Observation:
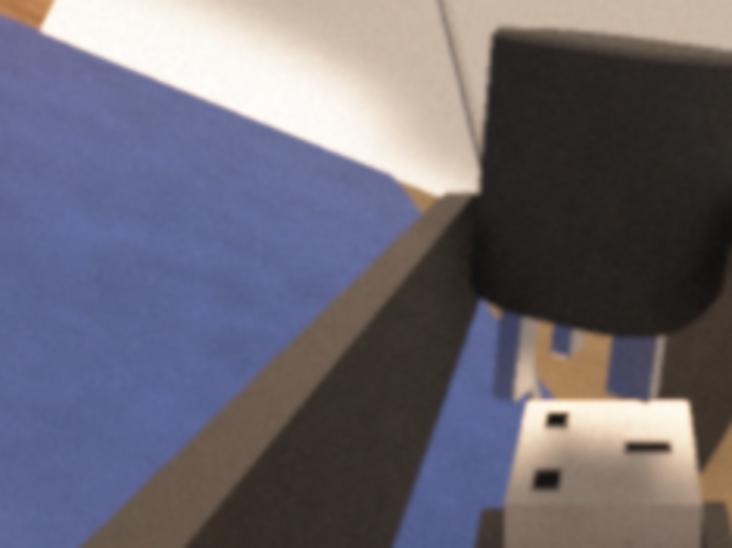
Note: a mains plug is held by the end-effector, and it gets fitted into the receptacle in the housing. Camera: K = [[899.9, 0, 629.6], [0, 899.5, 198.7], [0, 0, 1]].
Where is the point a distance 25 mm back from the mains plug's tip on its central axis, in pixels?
(606, 247)
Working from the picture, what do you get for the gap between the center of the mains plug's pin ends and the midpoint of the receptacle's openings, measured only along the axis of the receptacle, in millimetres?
12.3
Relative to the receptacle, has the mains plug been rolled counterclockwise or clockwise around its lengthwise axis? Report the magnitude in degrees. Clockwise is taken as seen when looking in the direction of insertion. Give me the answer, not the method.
20.5 degrees clockwise
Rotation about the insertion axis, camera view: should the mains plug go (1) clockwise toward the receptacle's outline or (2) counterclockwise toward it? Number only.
2
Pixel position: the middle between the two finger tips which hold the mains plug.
(608, 232)
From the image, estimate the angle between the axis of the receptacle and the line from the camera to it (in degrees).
62.0
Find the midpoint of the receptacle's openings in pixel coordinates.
(605, 447)
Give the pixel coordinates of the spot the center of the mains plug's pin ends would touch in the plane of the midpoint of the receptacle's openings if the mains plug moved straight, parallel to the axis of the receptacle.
(590, 450)
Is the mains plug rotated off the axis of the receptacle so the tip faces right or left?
Left
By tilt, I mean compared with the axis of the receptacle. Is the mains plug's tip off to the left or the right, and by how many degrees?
The left, 6.8°
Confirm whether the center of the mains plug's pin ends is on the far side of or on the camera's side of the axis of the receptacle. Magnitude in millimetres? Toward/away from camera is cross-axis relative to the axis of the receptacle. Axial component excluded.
1.1 mm to the camera's side
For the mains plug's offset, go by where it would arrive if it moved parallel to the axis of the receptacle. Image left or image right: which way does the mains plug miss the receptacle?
Image left
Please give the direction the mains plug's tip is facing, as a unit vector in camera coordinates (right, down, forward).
[-0.12, 0.97, 0.21]
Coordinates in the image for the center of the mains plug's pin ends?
(590, 385)
